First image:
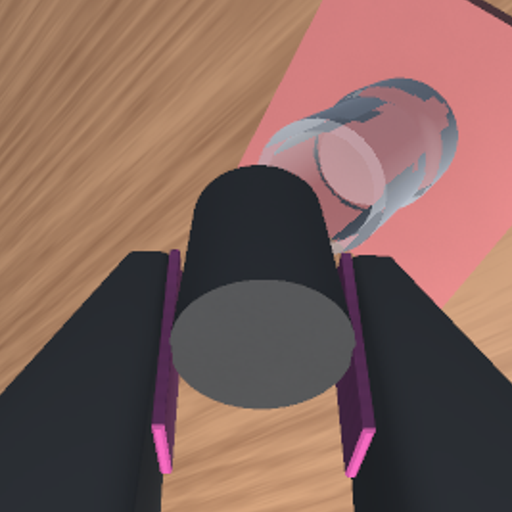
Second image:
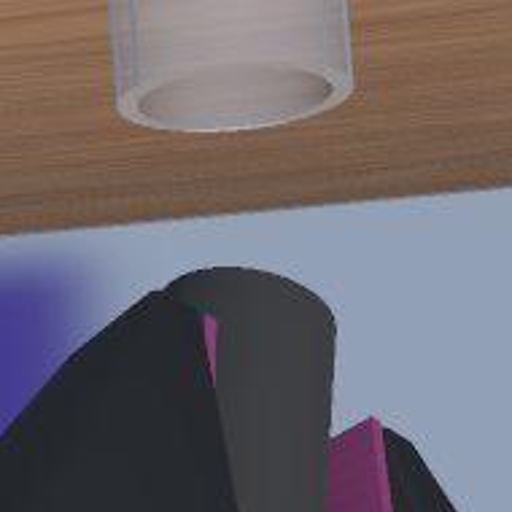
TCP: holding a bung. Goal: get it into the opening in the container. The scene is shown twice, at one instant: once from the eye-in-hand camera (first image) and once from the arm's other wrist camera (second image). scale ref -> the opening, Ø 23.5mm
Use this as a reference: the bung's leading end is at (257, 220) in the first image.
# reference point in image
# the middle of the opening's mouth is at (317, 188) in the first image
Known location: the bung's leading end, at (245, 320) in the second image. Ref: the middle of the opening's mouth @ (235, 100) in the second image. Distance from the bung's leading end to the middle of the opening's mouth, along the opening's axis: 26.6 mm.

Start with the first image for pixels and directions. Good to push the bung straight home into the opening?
Not yet. Swing the bung's tail end 28° to the left and 16° toward the top of the picture, pivoting on its leading end. Move the bung 0.13 cm toward the bottom of the picture. Then push it straight in.
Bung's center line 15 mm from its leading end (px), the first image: (259, 279)
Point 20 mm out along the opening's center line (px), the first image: (273, 216)
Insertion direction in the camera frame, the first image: [0.50, -0.30, 0.81]
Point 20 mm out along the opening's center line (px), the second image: (249, 265)
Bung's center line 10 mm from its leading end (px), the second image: (233, 393)
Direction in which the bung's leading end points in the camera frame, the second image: [0.16, -0.84, 0.52]
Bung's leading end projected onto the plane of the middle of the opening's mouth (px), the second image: (227, 103)
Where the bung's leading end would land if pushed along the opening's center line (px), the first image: (319, 182)

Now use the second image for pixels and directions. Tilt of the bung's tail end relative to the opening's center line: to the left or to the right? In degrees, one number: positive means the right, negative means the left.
-12

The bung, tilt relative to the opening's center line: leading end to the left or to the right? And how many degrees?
12° right

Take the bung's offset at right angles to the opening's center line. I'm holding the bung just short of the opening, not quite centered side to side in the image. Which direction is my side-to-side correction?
Rightward.
